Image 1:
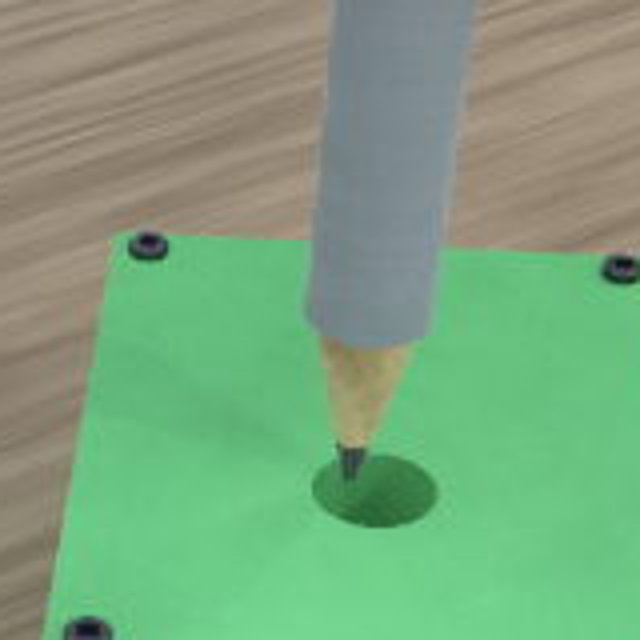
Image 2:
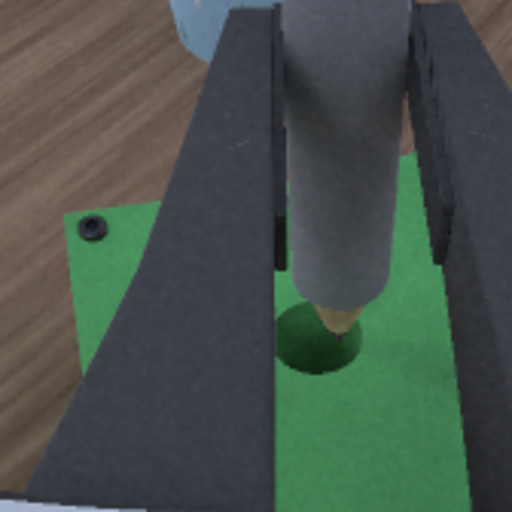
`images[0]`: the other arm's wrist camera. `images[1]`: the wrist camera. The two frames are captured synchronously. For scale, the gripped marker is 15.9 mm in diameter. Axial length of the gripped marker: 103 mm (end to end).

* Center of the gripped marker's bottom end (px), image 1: (348, 476)
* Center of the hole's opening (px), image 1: (374, 489)
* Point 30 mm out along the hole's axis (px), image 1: (395, 283)
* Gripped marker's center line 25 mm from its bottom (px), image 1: (369, 303)
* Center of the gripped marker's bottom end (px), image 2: (338, 337)
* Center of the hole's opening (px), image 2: (316, 336)
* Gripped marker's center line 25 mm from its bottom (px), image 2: (340, 264)
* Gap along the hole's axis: 0.7 mm
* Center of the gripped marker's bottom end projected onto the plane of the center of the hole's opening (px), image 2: (338, 339)
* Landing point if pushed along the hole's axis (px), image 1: (348, 481)
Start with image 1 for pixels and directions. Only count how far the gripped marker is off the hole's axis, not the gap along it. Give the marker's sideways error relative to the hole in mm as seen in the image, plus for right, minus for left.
-3.6 mm
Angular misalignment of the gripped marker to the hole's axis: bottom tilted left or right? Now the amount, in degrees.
1.4° left
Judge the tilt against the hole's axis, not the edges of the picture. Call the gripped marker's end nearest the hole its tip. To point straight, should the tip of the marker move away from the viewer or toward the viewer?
away
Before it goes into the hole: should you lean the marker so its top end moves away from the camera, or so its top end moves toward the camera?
toward
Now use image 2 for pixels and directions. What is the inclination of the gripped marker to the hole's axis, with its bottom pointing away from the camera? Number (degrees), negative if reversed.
2.6
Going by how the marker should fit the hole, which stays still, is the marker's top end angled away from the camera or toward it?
The top end is angled 2.6 degrees toward the camera.
